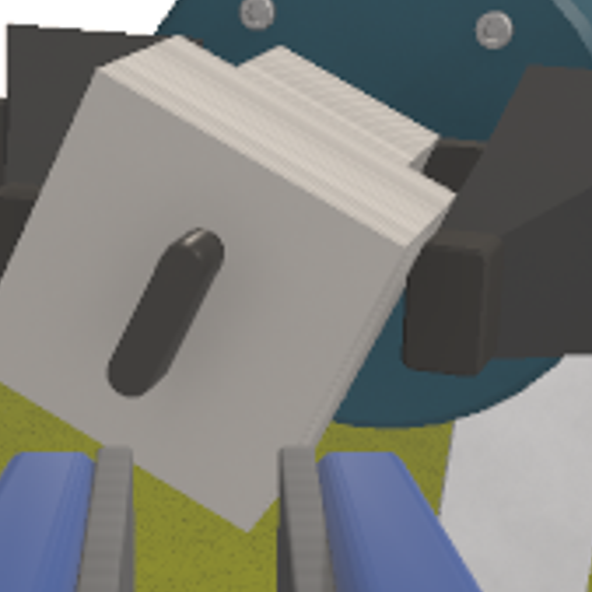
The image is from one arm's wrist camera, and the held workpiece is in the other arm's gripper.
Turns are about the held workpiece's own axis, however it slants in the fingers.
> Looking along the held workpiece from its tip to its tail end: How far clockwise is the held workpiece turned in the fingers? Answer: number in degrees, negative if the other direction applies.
25
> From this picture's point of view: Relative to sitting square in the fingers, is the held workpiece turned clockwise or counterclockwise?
clockwise
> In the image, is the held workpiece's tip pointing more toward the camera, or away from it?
toward
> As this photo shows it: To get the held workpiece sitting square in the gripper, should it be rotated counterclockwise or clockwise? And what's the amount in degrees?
counterclockwise, 25 deg
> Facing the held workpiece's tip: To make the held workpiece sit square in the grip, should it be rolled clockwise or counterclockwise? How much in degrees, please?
counterclockwise, 25 deg
